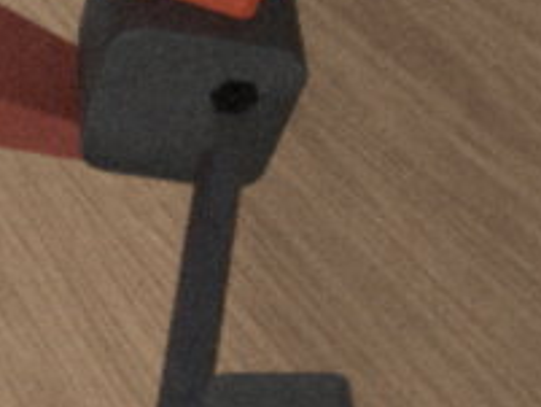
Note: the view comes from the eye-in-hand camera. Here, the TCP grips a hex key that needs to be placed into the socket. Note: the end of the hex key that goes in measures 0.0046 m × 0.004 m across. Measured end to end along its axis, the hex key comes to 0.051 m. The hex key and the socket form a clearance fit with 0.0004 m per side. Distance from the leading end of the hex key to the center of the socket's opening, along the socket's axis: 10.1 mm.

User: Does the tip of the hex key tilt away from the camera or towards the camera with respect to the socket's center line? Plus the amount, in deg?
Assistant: 0 degrees
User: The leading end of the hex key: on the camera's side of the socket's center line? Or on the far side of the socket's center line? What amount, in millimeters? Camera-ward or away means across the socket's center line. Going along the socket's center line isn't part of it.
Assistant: 1.8 mm to the camera's side
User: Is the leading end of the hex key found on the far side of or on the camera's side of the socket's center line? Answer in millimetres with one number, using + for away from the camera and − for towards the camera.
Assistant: -1.8
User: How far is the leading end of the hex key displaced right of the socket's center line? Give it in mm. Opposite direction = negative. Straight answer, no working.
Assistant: -1.9
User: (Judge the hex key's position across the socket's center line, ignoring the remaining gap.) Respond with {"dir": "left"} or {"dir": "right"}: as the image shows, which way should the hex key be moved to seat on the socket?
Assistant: {"dir": "right"}
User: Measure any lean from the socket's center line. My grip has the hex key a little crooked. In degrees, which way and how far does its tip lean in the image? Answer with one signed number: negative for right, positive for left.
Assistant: -11°
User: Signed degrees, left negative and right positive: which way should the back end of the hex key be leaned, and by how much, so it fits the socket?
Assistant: +11°
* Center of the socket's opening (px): (234, 97)
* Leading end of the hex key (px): (221, 159)
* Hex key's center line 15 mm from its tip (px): (202, 281)
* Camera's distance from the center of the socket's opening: 13.7 cm
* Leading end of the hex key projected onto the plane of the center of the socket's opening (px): (214, 87)
